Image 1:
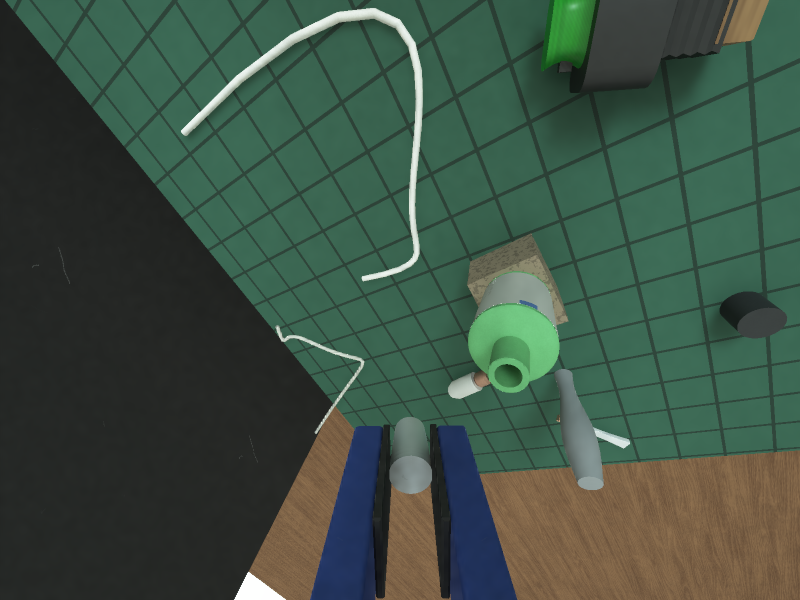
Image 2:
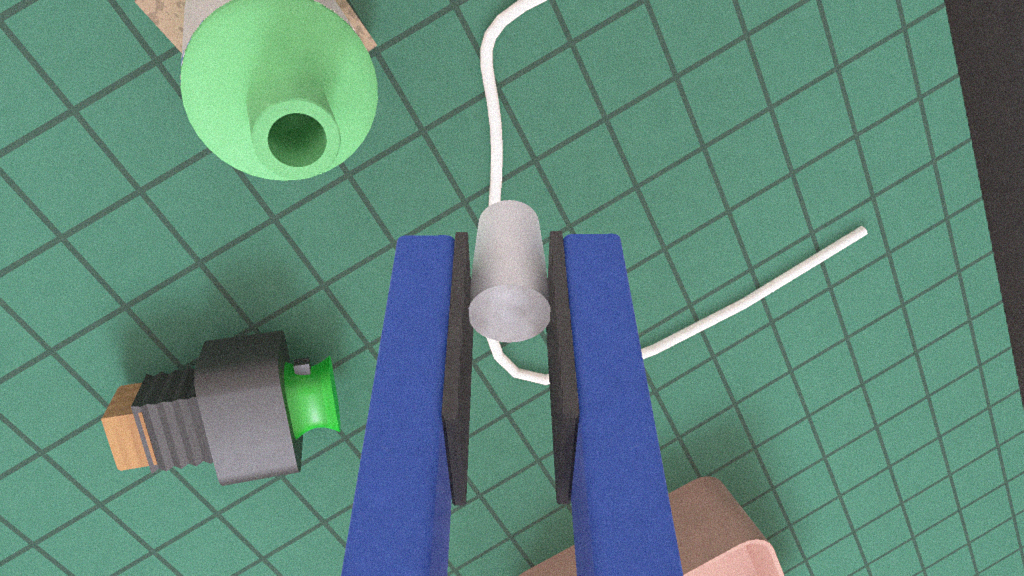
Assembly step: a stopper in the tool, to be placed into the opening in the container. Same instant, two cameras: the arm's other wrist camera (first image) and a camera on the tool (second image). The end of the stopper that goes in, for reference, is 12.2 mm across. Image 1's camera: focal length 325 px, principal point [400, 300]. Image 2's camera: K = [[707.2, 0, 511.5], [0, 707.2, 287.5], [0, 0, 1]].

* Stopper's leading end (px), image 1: [409, 430]
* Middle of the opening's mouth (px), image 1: [508, 376]
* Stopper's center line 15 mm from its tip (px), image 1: [410, 458]
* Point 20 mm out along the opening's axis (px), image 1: [505, 402]
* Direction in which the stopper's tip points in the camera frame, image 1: [0.02, -0.20, 0.98]
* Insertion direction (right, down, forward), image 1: [0.35, -0.33, 0.88]
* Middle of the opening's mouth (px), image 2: [297, 140]
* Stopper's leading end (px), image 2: [508, 224]
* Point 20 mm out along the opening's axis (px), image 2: [308, 179]
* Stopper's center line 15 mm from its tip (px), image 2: [509, 282]
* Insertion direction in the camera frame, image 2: [-0.34, -0.54, 0.77]
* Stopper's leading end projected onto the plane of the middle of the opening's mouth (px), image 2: [437, 125]
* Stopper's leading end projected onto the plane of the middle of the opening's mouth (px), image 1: [441, 362]
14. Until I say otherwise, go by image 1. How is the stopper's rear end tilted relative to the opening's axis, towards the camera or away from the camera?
Towards
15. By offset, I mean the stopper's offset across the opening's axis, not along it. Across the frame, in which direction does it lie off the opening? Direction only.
left
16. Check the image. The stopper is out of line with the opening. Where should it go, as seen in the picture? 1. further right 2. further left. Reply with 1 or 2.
1
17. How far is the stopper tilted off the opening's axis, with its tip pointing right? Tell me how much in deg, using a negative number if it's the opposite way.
-17
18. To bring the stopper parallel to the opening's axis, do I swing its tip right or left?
Right
